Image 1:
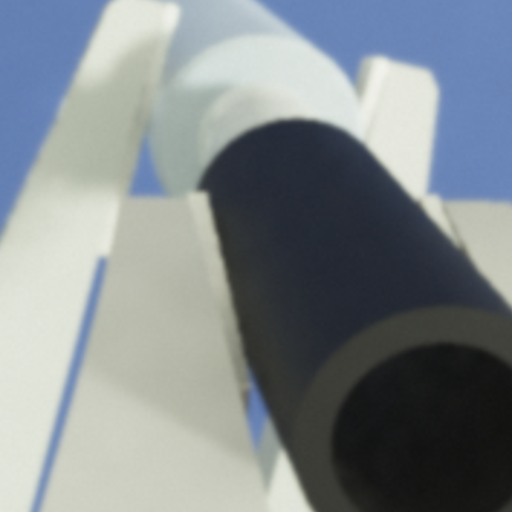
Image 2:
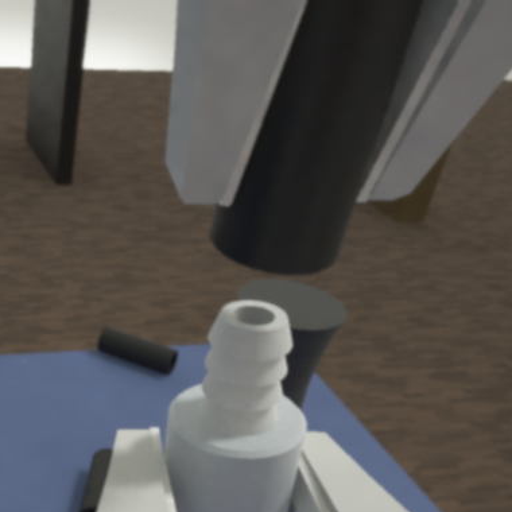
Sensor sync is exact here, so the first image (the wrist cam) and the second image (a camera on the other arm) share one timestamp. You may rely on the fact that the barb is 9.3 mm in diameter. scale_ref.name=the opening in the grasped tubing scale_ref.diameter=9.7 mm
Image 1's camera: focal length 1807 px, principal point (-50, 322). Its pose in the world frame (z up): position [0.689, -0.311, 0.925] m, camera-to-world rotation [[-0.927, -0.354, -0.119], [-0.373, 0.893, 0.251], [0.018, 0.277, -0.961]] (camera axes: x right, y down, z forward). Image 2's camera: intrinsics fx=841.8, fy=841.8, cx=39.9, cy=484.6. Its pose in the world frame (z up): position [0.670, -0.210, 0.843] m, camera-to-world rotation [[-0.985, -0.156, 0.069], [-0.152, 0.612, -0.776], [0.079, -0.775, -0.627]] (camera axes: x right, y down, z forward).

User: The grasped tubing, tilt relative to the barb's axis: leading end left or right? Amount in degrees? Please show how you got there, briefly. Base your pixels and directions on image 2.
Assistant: Leading end at (272, 245)
20 mm back along its center line: (331, 31)
If it were straight, that would be at (310, 26)
The difference has a component of 21.7 px right
At about 11.87 px/mm, that's 21.7 / 11.87 = 1.8 mm
Its tail end leans asin(1.8 / 20) = 5° that way, so its leading end points left
So: 5° left

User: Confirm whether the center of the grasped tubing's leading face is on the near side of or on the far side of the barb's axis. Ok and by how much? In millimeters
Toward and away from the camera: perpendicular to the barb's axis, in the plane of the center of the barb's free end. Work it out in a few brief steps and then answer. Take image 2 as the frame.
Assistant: Leading end at (272, 245), barb at (254, 315)
Gap along the axis ≈ 8.6 mm
Pushed straight on, it lands at (259, 321)
Its miss has a component of 5.1 px to the near side
Scale that way ≈ 4.18 px/mm
Offset = 5.1 / 4.18 = 1.2 mm
So: 1.2 mm to the near side

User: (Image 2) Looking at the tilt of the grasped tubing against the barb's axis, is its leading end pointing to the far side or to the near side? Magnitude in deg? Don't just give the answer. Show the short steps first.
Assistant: If it were straight, the grasped tubing would be seen about 68° from end-on
It's seen about 66° from end-on
Its tail end leans 68 - 66 = 2° to the near side, so its leading end points to the far side
So: 2° to the far side
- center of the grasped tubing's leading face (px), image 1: (290, 213)
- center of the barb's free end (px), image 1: (277, 170)
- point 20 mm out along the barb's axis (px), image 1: (314, 226)
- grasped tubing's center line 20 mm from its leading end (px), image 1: (353, 311)
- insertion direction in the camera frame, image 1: [0.06, -0.25, 0.97]
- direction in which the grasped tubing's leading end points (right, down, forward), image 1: [0.00, -0.33, 0.94]
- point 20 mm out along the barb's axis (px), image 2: (285, 124)
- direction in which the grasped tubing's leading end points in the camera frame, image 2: [-0.07, 0.74, 0.67]
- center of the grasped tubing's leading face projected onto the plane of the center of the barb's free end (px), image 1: (276, 189)
